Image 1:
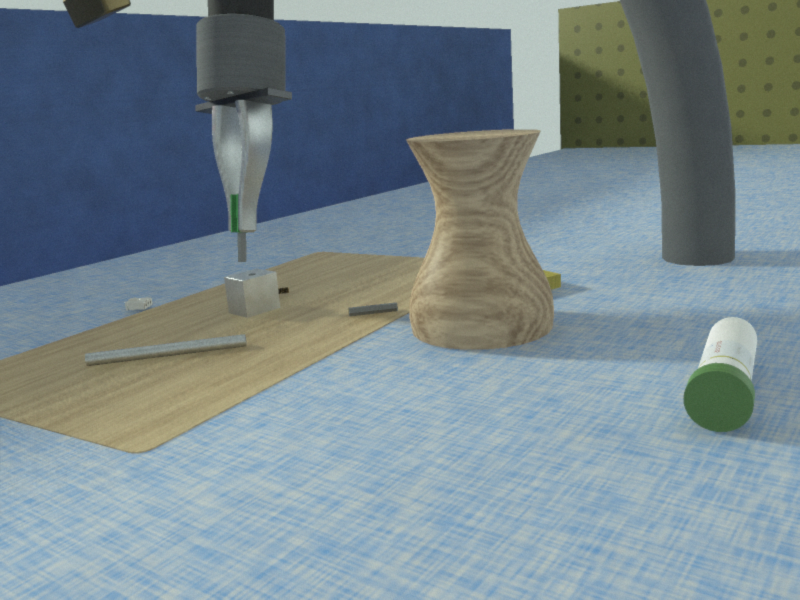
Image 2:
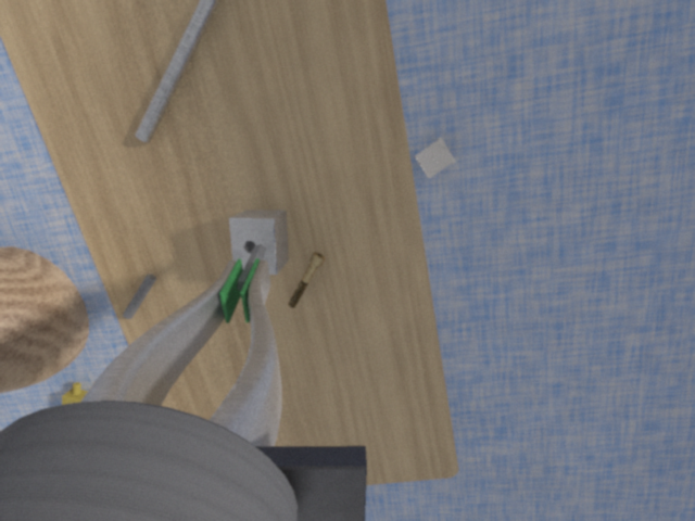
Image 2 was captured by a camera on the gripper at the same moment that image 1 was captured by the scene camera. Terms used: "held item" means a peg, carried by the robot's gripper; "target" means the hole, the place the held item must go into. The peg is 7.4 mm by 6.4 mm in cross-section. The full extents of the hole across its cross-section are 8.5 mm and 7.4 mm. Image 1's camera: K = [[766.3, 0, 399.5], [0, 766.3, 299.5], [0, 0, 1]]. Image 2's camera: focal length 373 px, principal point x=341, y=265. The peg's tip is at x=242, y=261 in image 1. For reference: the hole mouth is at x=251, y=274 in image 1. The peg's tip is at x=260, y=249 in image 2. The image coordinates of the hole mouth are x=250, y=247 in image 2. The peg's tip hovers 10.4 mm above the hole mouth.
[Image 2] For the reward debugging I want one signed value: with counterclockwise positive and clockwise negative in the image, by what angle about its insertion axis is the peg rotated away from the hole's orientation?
13°
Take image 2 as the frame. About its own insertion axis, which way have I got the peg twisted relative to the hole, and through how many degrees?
Counterclockwise, through 13 degrees.
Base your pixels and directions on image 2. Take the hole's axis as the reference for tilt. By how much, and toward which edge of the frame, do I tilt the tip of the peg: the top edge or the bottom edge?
12° toward the bottom edge
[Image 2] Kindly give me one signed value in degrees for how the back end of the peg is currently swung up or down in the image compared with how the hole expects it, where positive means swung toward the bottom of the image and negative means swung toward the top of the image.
+12°
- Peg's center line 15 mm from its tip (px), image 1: x=242, y=244
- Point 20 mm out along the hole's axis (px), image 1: x=248, y=251
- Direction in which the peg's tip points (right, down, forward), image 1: [-0.01, 1.00, 0.06]
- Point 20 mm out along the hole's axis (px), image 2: x=238, y=256
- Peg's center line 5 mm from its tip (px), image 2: x=258, y=253
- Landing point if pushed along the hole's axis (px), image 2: x=265, y=245
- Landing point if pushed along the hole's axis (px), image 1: x=243, y=273
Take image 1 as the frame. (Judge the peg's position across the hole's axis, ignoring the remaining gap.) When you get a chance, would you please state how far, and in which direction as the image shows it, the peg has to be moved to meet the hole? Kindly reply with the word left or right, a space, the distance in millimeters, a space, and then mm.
right 6 mm
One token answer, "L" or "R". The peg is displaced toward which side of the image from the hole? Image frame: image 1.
L
